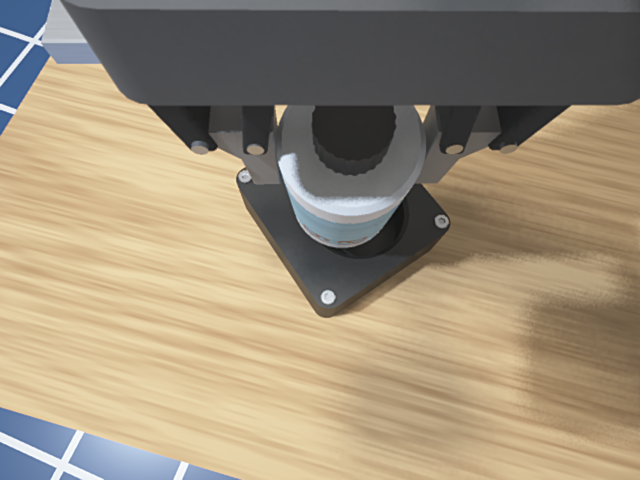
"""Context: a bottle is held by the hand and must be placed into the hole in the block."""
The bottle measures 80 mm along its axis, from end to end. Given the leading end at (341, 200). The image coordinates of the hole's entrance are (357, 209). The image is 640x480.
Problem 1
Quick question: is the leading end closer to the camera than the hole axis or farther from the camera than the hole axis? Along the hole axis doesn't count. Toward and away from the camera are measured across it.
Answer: closer

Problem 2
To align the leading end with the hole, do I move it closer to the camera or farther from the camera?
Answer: farther

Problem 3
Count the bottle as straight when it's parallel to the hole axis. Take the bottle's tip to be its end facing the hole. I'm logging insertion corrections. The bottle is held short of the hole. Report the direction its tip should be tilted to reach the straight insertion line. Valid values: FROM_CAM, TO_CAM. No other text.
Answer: TO_CAM

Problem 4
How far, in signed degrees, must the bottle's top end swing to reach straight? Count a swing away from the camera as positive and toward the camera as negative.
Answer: +11°

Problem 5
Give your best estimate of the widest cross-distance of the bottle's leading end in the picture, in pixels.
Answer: 88 px

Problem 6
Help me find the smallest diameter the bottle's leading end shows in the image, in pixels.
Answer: 85 px

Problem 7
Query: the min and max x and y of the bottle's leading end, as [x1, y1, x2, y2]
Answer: [298, 158, 385, 243]

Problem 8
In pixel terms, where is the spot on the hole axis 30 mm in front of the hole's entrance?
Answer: (365, 180)

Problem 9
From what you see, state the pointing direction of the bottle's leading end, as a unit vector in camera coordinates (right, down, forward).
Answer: [0.01, 0.16, 0.99]

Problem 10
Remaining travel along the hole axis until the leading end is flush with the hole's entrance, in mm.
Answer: 13.8 mm

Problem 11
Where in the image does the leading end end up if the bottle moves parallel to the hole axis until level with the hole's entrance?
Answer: (339, 212)

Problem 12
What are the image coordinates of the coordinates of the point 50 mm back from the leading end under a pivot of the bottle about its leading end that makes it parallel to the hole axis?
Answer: (352, 137)
